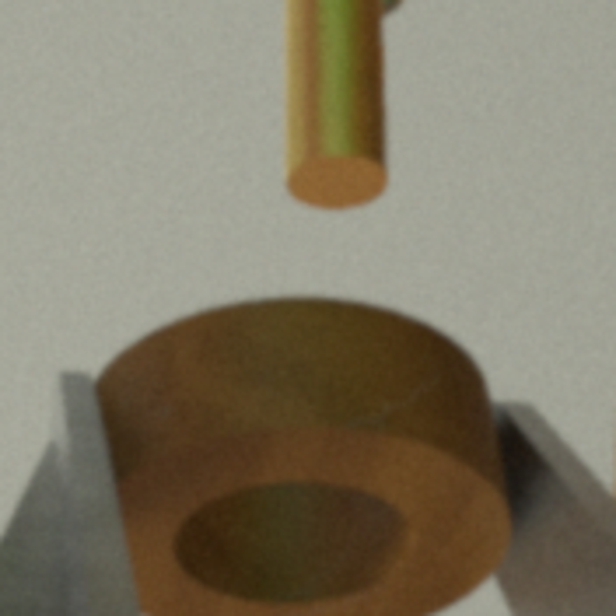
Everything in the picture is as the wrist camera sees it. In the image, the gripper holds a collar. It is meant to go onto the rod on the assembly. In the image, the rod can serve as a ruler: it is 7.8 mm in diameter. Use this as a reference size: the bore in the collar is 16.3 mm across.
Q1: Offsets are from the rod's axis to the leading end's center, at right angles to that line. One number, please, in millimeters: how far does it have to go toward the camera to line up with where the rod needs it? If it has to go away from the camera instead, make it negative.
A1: -3.1 mm
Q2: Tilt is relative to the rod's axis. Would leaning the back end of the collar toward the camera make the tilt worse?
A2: Yes
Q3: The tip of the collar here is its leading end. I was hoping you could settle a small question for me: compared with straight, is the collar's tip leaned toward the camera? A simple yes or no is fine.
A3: No
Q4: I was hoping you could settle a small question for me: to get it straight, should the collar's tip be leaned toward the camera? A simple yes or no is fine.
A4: Yes
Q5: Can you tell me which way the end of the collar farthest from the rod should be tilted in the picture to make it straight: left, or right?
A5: Left
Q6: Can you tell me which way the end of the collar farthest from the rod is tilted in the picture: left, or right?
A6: Right
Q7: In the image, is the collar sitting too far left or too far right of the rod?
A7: Left
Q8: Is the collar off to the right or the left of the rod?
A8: It's off to the left.
